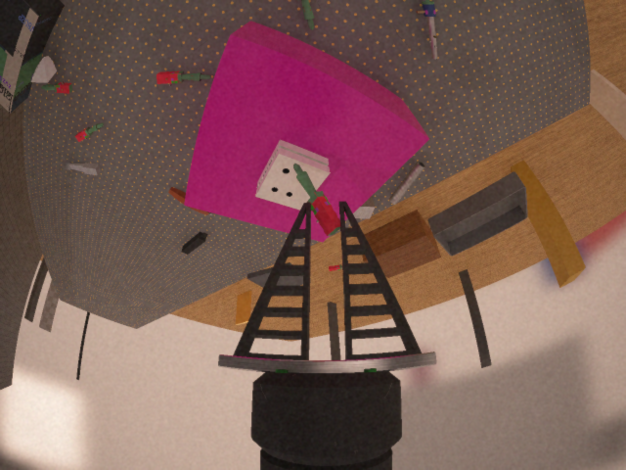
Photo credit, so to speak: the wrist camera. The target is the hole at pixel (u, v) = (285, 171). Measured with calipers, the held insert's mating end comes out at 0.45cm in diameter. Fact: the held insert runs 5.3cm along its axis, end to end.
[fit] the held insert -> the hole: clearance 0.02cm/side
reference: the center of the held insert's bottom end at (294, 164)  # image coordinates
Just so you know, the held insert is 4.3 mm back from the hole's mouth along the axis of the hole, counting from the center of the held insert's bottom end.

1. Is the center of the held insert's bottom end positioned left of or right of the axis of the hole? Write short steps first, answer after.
Tip at (294, 164), hole at (285, 171)
Gap along the axis ≈ 4.3 mm
Pushed straight in, it lands at (294, 160)
Its miss has a component of 8.7 px right
Scale that way ≈ 1.45 px/mm
Offset = 8.7 / 1.45 = 6.0 mm
So: right
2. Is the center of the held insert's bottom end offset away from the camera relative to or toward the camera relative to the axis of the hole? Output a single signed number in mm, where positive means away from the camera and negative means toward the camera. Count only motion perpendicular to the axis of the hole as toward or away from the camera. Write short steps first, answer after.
Tip at (294, 164), hole at (285, 171)
Gap along the axis ≈ 4.3 mm
Pushed straight in, it lands at (294, 160)
Its miss has a component of 11.1 px toward the camera
Scale that way ≈ 1.1 px/mm
Offset = 11.1 / 1.1 = 10.1 mm
So: -10.1
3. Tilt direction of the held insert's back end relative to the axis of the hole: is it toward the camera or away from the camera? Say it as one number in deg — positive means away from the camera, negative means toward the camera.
13
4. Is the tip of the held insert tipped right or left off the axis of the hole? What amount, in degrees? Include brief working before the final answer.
Tip at (294, 164)
50 mm back along its center line: (332, 226)
If it were straight, that would be at (294, 224)
The difference has a component of 39.8 px right
At about 1.78 px/mm, that's 39.8 / 1.78 = 22.4 mm
Its back end leans asin(22.4 / 50) = 27° that way, so its tip points left
So: 27 degrees left
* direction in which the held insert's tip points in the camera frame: [-0.47, -0.84, 0.27]
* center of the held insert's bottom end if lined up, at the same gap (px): (285, 175)
